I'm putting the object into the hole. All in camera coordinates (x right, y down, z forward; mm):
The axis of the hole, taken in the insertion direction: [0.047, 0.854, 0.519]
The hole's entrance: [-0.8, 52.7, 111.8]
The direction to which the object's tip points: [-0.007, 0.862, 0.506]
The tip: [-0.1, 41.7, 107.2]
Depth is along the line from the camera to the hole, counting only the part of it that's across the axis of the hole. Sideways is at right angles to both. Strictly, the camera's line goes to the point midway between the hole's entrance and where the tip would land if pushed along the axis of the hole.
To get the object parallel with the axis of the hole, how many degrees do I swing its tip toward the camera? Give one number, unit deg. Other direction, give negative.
-1
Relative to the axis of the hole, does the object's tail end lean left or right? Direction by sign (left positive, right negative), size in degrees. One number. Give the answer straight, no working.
-3
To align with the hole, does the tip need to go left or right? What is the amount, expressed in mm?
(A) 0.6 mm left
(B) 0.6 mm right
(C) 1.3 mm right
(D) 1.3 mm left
D
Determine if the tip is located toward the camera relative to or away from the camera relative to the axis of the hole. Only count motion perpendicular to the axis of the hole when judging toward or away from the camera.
Away
